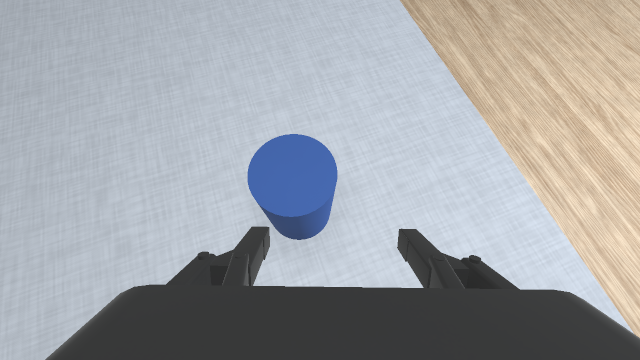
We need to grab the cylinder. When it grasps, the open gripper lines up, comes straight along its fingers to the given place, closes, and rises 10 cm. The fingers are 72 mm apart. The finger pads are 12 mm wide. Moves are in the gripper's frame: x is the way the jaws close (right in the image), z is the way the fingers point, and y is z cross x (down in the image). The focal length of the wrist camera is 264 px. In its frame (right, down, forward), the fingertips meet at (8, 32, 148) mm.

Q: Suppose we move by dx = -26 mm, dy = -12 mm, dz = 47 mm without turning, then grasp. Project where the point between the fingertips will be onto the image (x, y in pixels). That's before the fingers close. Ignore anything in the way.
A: (294, 192)

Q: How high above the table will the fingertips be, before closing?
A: 80 mm

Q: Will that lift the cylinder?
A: Yes
